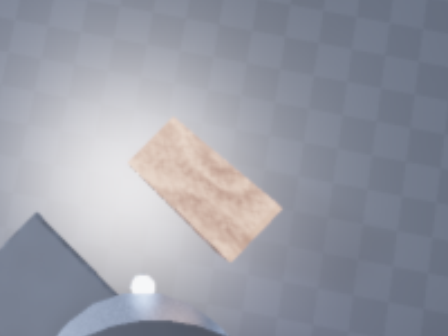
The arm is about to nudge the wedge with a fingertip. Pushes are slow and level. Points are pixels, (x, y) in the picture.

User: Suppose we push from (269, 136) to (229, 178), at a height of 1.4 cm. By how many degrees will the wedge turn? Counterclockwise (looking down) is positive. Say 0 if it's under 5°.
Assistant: 0
